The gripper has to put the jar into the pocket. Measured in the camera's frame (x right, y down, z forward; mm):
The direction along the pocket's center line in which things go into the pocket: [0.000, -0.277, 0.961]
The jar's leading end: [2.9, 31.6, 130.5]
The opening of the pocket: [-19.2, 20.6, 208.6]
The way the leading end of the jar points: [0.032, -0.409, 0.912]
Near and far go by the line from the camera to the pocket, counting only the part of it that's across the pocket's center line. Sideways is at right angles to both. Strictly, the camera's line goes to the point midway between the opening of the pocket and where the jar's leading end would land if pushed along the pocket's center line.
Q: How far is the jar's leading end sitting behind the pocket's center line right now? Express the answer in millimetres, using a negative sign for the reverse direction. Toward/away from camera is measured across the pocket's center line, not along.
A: -13.4
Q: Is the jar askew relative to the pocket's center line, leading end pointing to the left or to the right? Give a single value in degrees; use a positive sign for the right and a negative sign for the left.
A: +1
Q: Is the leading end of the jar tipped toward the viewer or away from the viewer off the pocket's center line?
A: Toward
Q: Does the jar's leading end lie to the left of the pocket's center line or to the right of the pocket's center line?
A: Right
